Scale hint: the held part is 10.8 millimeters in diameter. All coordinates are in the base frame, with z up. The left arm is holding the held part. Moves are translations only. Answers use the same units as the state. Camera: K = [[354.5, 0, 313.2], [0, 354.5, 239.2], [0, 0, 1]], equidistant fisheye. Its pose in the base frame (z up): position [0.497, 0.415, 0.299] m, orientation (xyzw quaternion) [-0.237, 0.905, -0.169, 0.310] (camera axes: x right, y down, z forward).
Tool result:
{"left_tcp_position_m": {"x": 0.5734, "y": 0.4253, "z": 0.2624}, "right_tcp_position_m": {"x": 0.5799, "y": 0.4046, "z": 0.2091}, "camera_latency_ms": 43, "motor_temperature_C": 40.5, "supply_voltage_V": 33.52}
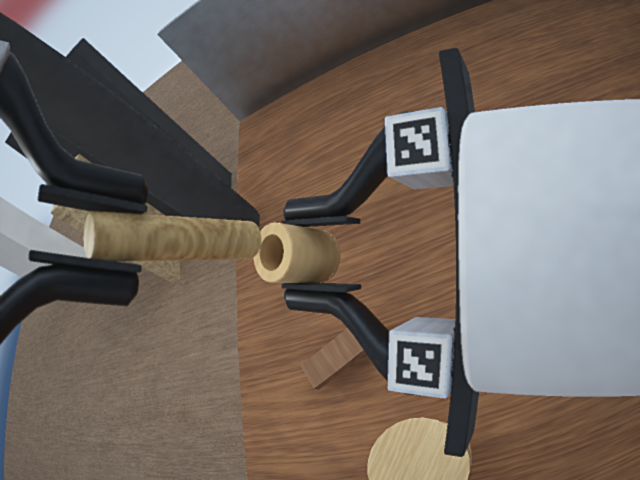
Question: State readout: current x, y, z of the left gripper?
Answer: {"x": 0.5734, "y": 0.4253, "z": 0.2624}
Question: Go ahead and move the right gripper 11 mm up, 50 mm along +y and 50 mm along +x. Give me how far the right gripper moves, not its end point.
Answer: {"x": 0.0500, "y": 0.0500, "z": 0.0110}
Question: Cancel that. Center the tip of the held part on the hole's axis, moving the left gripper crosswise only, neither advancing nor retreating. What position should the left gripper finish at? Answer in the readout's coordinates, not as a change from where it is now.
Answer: {"x": 0.5757, "y": 0.4289, "z": 0.2608}
